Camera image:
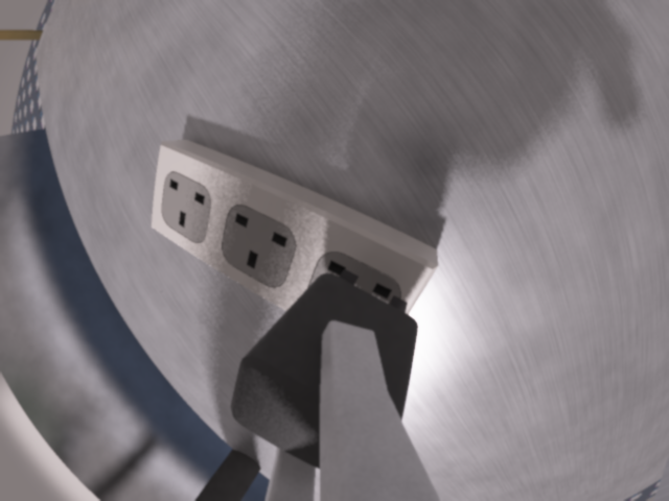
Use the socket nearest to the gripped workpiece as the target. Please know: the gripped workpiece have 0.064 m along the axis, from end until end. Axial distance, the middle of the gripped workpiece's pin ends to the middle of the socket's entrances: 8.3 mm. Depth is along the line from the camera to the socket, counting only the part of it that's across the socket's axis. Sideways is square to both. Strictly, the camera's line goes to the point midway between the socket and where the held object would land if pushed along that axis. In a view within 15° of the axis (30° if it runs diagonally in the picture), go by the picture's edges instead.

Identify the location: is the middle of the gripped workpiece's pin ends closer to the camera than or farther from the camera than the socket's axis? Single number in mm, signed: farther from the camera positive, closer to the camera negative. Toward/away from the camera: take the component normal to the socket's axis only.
-3.8
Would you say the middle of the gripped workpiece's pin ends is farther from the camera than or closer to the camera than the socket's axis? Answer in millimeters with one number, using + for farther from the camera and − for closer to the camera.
-3.8
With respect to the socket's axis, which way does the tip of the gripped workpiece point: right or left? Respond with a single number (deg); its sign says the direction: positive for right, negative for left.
+1
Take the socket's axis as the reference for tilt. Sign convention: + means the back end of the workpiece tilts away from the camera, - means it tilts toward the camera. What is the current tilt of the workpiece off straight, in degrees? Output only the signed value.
+2
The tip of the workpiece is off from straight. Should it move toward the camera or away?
away
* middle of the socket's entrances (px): (351, 296)
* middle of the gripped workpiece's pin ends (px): (364, 306)
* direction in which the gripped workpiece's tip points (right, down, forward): [0.33, -0.34, 0.88]
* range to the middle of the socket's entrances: 12.6 cm
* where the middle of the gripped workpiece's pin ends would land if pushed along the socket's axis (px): (368, 297)
